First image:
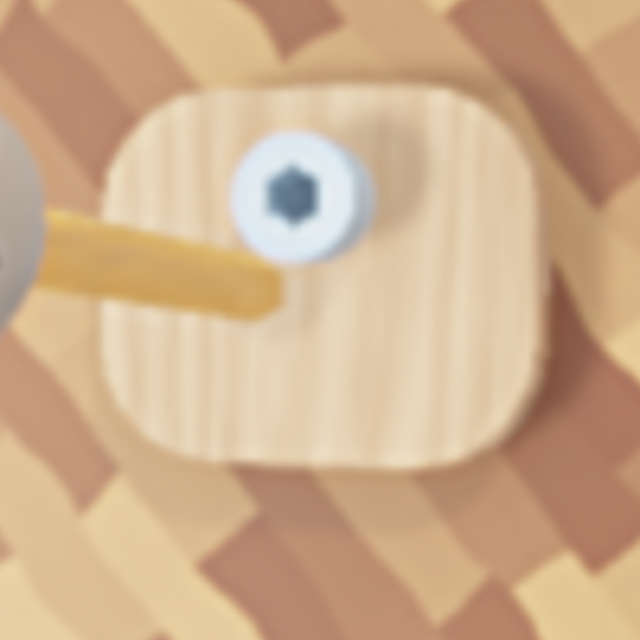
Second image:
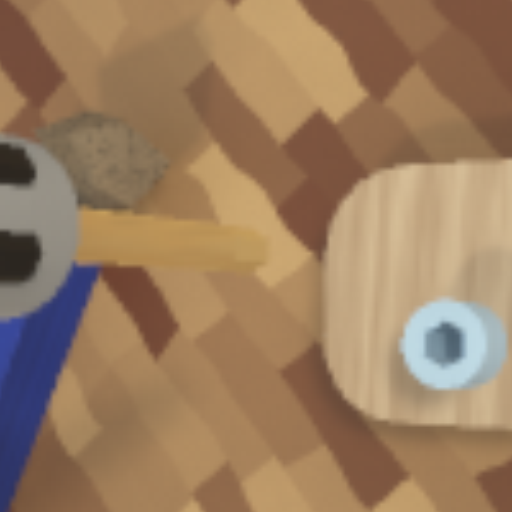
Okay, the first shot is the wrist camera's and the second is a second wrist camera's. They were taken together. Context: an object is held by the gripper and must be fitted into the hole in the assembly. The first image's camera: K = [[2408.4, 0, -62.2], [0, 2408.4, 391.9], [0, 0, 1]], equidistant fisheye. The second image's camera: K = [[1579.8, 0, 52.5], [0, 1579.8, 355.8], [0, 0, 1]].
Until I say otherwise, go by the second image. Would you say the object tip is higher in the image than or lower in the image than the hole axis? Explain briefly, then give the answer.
Tip at [251, 250], hole at [443, 344]
Gap along the axis ≈ 37.6 mm
Pushed straight in, it lands at [384, 268]
Its miss has a component of 70.4 px toward the top of the picture
Scale that way ≈ 7.1 px/mm
Offset = 70.4 / 7.1 = 9.9 mm
=> higher

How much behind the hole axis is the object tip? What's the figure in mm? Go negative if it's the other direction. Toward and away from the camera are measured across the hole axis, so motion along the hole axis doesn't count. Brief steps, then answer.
The second image: tip at [251, 250], hole at [443, 344]
The first image: tip at [258, 289], hole at [292, 196]
Let g be the gap along the axis, d the offset away from the second image's camera, and s the offset downward in the second image
s ≈ -9.9 mm
In the second image it looks 23.7 mm out along the axis: 0.4 g + 0.92 d + 0.05 s = 23.7
In the first image it looks 0.8 mm out along the axis: 0.31 g - 0.94 d + 0.16 s = 0.8
Solving: g = 37.7 mm, d = 9.9 mm
=> 9.9

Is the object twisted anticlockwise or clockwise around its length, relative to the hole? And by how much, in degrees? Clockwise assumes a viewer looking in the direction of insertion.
Unclear from this view: somewhere between 24° clockwise and 4° anticlockwise. I'd look again from closer, or from another side.

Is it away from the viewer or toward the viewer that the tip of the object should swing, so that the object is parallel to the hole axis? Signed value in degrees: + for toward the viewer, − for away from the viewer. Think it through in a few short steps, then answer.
If it were straight, the object would be seen about 30° from end-on
It's seen about 26° from end-on
Its rear end leans 30 - 26 = 4° toward the viewer, so its tip points away from the viewer
=> 4
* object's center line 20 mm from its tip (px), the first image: [154, 270]
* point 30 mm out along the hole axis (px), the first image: [187, 168]
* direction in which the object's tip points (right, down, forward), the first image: [0.50, 0.03, 0.86]
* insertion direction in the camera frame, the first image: [0.44, 0.00, 0.90]
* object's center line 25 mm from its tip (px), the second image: [151, 241]
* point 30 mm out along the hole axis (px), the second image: [344, 339]
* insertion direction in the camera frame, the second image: [0.61, 0.01, 0.80]
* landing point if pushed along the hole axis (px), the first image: [381, 306]

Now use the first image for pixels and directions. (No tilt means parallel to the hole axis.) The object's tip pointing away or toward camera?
toward

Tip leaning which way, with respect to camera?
Toward the camera.
